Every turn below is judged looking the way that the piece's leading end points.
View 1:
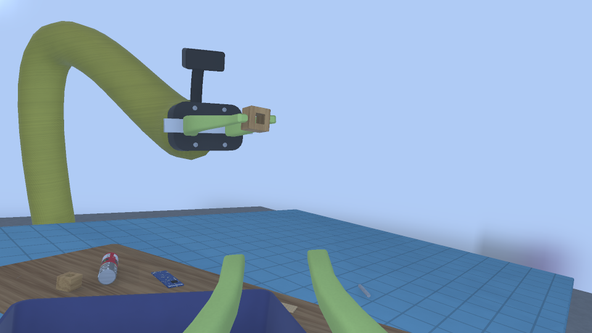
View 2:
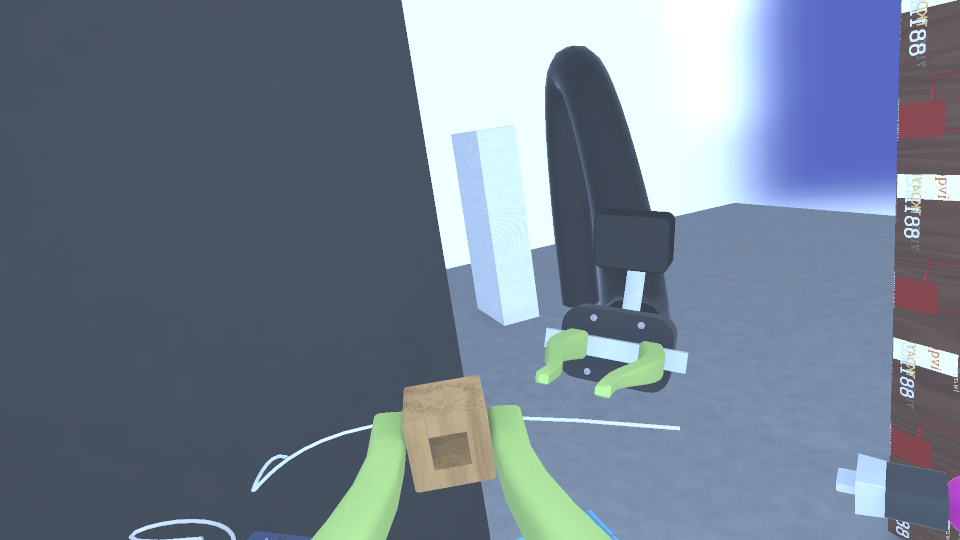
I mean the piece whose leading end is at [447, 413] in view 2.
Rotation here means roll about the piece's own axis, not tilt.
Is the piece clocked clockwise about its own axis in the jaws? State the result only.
no
